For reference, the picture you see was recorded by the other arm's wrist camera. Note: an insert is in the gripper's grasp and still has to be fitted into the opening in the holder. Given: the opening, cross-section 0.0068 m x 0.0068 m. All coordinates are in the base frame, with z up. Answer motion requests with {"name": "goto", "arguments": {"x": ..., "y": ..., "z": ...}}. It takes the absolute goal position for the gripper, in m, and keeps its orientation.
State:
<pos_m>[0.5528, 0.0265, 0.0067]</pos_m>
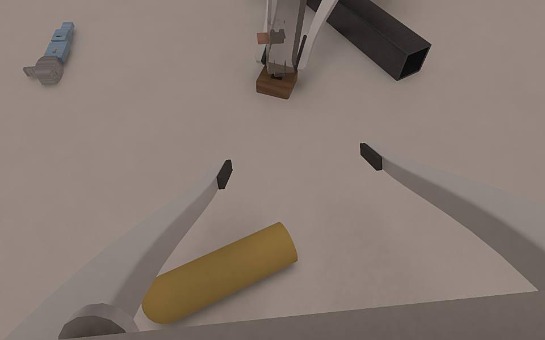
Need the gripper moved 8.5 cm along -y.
{"name": "goto", "arguments": {"x": 0.5528, "y": -0.0585, "z": 0.0067}}

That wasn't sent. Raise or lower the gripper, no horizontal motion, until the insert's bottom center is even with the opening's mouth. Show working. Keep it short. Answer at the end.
Now at [0.5528, 0.0265, 0.0067]
Move by [0.0000, 0.0000, -0.0023]
x: 0.5528 + 0.0000 = 0.5528
y: 0.0265 + 0.0000 = 0.0265
z: 0.0067 - 0.0023 = 0.0044
Answer: {"name": "goto", "arguments": {"x": 0.5528, "y": 0.0265, "z": 0.0044}}
